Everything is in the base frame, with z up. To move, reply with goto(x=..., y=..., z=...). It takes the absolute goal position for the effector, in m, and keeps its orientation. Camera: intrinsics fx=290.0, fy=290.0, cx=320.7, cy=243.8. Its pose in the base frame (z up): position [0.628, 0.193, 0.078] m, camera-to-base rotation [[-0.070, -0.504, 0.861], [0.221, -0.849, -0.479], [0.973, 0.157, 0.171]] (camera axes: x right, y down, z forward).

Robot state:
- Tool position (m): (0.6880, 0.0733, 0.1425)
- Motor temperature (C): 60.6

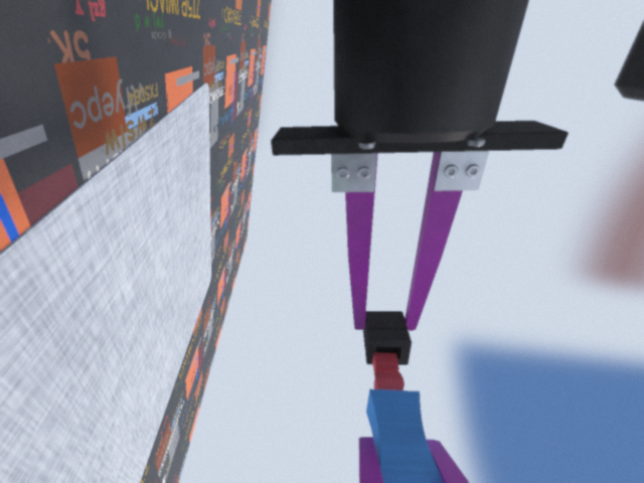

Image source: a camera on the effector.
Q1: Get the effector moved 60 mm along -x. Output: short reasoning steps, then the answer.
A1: Now at (0.6880, 0.0733, 0.1425)
Move by (-0.0600, 0.0000, 0.0000)
x: 0.6880 - 0.0600 = 0.6280
y: 0.0733 + 0.0000 = 0.0733
z: 0.1425 + 0.0000 = 0.1425
=> goto(x=0.6280, y=0.0733, z=0.1425)

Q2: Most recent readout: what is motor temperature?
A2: 60.6 C
